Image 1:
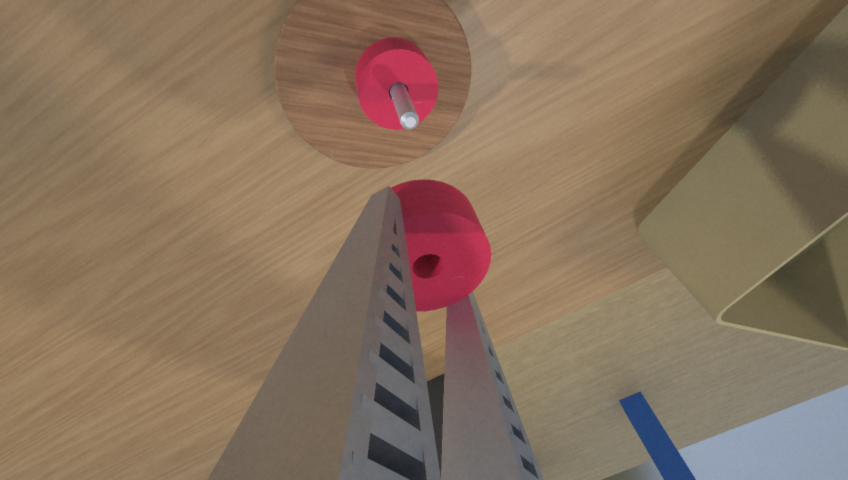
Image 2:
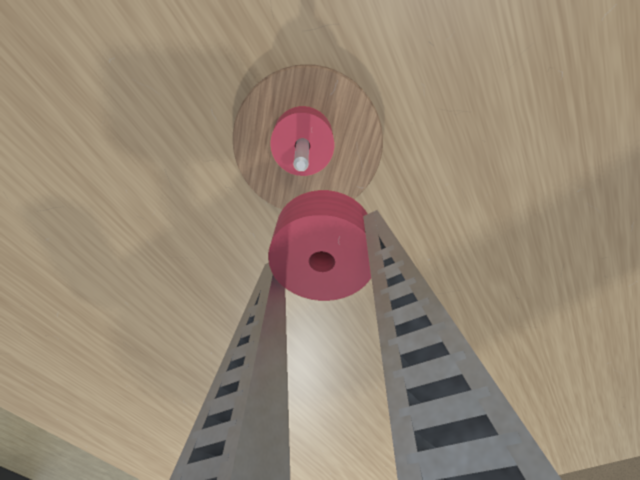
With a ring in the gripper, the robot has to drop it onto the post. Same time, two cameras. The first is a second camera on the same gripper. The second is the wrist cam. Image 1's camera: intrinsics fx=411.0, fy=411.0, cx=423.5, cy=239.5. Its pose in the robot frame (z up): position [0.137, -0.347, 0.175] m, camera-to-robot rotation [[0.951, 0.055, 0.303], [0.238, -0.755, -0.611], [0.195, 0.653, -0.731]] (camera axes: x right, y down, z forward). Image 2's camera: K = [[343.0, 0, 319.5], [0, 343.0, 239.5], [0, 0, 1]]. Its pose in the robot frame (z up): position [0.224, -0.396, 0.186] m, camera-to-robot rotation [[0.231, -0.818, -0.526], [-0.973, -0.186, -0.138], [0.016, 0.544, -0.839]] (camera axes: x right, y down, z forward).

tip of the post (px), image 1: (410, 122)
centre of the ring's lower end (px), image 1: (418, 230)
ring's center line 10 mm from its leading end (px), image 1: (424, 253)
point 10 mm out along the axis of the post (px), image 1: (415, 136)
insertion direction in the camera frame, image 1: [-0.20, -0.65, 0.73]
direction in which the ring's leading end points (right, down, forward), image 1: [-0.16, -0.60, 0.78]
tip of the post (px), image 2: (300, 165)
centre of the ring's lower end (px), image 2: (324, 233)
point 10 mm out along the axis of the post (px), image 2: (300, 174)
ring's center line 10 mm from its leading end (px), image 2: (322, 251)
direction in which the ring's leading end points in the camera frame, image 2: [0.05, -0.57, 0.82]
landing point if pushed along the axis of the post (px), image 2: (321, 177)
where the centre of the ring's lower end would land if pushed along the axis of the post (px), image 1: (394, 147)
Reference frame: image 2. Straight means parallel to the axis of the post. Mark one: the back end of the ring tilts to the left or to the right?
left
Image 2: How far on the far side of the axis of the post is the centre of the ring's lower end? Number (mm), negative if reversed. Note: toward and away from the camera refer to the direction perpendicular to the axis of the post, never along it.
5.5
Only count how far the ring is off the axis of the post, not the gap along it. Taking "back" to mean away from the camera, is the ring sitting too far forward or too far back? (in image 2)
too far back
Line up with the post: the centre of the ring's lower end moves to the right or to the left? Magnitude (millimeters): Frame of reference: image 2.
8.9 mm left
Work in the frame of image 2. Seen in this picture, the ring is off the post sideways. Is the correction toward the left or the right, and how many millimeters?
Toward the left, 8.9 mm
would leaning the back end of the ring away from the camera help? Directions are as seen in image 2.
no
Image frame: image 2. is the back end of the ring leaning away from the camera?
yes
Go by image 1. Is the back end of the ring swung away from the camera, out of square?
No
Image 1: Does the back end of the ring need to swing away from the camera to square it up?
Yes
